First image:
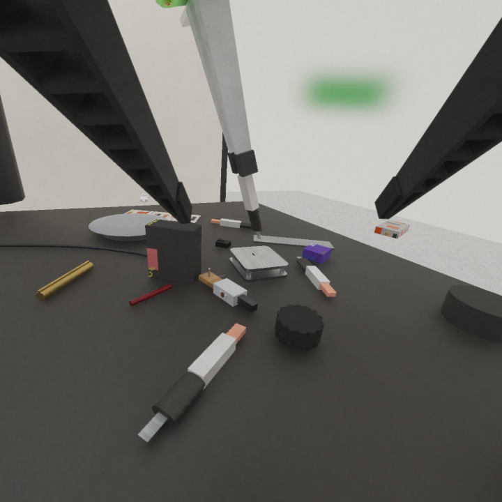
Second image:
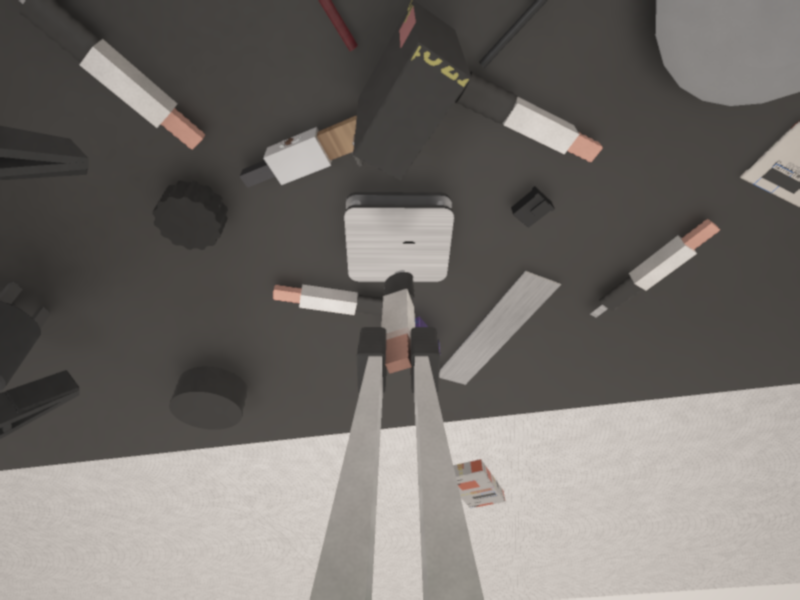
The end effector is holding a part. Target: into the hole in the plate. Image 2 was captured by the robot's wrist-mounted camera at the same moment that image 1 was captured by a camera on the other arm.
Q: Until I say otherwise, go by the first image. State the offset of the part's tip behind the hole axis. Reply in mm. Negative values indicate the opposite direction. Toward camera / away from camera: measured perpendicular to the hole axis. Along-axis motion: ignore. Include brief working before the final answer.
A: The first image: leading end at [259, 238], hole at [253, 254]
The second image: leading end at [398, 271], hole at [408, 242]
Let g be the gap along the axis, d the offset away from the first image's camera, and s the offset to the right in the first image
s ≈ 4.5 mm
In the first image it looks 16.9 mm out along the axis: 0.92 g + 0.39 d = 16.9
In the second image it looks -5.7 mm across the axis (right is positive): 0.87 d - 0.5 s = -5.7
Solving: g = 20.1 mm, d = -4.0 mm
Answer: -4.0
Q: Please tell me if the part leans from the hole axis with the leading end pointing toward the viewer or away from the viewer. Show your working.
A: If it were straight, the part would be seen about 71° from end-on
It's seen about 62° from end-on
Its rear end leans 71 - 62 = 9° toward the viewer, so its leading end points away from the viewer
Answer: Away
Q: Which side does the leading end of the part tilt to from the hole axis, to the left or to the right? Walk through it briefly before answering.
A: Leading end at [259, 238]
50 mm back along its center line: [248, 193]
If it were straight, that would be at [264, 190]
The difference has a component of 15.1 px to the left
At about 1.04 px/mm, that's 15.1 / 1.04 = 14.5 mm
Its rear end leans asin(14.5 / 50) = 17° that way, so its leading end points to the right
Answer: Right
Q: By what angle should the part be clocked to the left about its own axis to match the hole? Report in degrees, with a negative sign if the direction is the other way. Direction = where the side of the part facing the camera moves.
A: 21
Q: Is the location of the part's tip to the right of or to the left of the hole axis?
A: Right
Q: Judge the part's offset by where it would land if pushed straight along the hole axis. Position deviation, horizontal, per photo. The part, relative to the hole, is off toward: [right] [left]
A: Right
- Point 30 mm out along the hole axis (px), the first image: [256, 228]
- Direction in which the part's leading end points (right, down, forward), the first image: [0.22, 0.83, 0.51]
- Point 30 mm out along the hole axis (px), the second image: [411, 281]
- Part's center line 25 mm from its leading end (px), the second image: [398, 292]
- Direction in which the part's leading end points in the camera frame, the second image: [0.00, -0.43, 0.90]
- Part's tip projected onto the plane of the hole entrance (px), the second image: [398, 245]
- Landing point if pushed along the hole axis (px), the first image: [257, 256]
